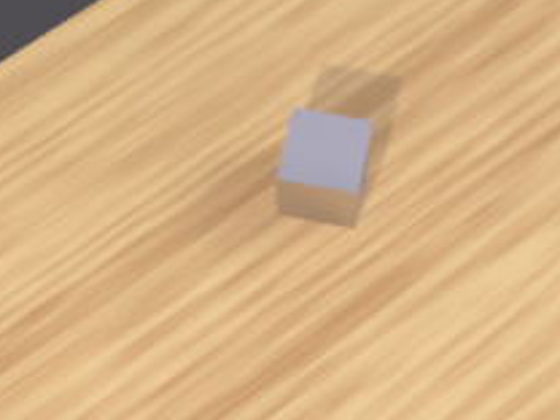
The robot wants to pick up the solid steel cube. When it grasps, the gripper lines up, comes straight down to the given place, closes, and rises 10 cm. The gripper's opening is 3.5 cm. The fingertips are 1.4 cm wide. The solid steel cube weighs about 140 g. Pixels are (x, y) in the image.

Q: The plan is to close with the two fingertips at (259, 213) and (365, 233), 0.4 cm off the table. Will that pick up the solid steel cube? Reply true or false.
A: true
